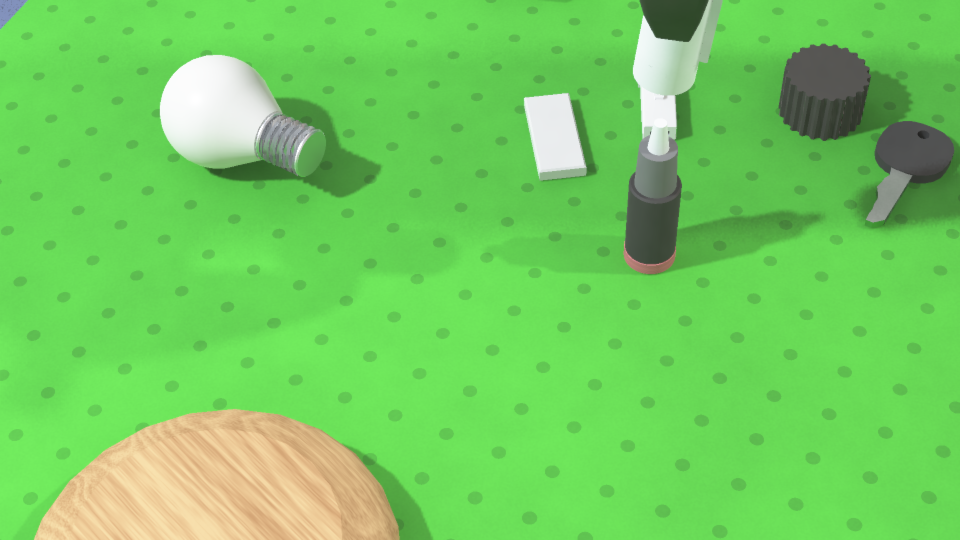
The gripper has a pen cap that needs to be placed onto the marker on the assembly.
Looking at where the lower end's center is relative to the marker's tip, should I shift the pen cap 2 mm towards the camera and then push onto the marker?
No. That move goes the wrong way. Swing the pen cap's back end 5° left, pivoting on its lower end. Shift the pen cap 2 mm away from the camera. Then guide it straight on.
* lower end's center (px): [663, 74]
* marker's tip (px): [660, 122]
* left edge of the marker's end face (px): [653, 122]
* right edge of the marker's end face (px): [667, 123]
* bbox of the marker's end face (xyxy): [653, 118, 667, 127]
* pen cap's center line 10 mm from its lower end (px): [669, 47]
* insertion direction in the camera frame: [0.03, 0.64, 0.76]
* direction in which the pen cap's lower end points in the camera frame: [-0.06, 0.62, 0.78]
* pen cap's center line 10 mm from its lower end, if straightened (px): [666, 47]
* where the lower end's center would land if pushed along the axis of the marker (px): [659, 127]
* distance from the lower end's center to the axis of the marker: 2 mm
